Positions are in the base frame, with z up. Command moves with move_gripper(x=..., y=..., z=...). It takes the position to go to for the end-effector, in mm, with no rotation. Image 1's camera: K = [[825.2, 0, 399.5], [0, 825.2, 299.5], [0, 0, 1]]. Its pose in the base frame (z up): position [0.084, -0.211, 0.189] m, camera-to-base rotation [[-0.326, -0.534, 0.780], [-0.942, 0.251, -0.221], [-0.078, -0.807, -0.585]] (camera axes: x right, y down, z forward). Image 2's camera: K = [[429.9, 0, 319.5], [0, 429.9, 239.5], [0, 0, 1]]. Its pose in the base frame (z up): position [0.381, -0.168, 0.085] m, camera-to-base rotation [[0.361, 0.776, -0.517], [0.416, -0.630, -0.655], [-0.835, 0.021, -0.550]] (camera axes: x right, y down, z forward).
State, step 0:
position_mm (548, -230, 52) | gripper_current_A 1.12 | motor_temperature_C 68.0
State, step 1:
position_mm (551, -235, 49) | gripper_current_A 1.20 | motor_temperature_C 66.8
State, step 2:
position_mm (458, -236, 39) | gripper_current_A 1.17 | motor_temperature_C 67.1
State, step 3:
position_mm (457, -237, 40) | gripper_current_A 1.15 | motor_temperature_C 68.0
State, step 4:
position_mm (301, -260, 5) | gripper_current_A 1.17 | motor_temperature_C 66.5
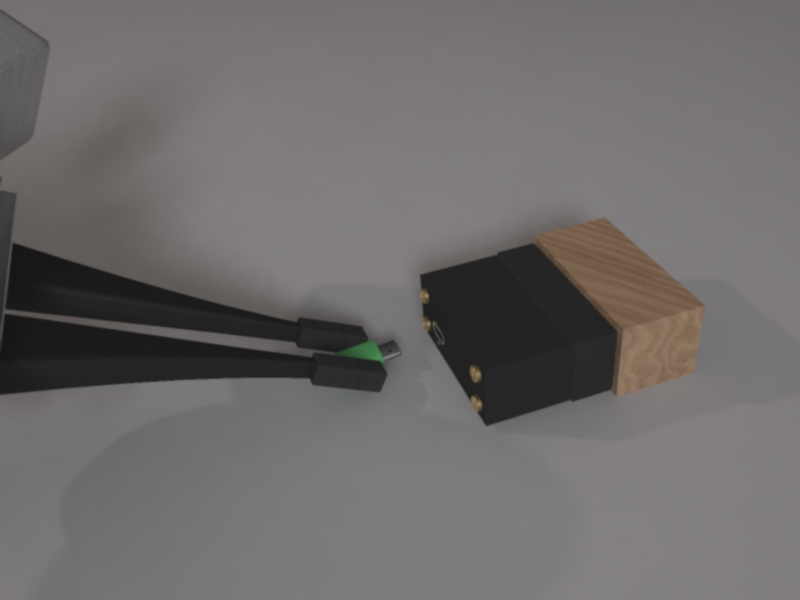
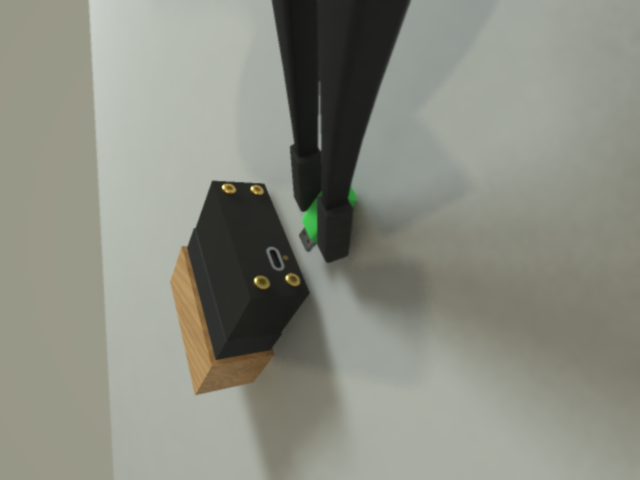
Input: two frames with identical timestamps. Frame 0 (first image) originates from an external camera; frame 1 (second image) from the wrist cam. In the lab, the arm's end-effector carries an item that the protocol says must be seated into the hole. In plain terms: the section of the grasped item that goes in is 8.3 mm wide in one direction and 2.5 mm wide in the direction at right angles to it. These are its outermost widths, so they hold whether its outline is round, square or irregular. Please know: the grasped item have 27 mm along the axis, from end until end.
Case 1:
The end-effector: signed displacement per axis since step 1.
(-250, -25, -44)

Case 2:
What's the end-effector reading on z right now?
5 mm

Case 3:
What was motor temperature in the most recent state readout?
66.5 C
